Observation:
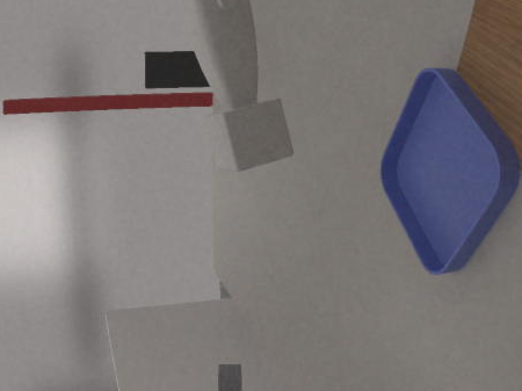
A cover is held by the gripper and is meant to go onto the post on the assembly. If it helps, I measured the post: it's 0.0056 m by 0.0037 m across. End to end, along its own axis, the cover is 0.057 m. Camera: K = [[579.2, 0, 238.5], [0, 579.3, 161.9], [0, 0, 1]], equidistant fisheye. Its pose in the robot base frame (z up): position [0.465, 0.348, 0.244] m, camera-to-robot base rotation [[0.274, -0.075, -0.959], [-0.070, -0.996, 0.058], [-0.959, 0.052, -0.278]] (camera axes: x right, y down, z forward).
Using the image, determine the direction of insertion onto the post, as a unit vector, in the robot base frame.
[-0.05, -1.00, 0.07]
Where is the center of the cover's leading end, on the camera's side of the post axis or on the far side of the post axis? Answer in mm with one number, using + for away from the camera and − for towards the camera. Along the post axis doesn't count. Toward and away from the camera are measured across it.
1.6
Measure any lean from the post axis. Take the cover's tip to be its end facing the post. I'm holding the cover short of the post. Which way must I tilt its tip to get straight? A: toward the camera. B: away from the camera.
A
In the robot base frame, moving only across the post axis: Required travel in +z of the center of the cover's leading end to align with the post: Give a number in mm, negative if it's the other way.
4.0
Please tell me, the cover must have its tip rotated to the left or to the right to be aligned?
To the left.
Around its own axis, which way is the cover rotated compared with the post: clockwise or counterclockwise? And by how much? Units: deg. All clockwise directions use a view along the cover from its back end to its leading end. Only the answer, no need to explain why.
17 degrees counterclockwise
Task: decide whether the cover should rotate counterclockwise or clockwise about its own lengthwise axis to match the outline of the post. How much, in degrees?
17 degrees clockwise
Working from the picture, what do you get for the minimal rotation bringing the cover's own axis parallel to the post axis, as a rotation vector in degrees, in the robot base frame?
[-16, 1, 4]
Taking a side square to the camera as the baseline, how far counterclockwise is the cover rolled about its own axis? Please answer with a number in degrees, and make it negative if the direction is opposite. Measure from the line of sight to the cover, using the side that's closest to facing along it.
18
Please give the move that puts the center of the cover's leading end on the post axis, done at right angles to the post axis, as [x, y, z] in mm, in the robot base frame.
[0.6, 0.2, 4.0]
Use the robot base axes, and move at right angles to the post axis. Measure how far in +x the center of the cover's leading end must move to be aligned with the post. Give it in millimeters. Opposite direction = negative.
0.6
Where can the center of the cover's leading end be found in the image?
(254, 162)
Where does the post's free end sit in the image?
(229, 369)
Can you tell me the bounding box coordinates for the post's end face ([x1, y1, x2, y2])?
[218, 364, 241, 375]
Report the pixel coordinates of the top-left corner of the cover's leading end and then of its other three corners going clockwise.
(216, 168), (268, 153), (295, 155), (237, 172)
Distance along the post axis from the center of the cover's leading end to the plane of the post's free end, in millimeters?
33.3 mm
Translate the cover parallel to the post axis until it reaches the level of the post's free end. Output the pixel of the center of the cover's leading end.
(252, 366)
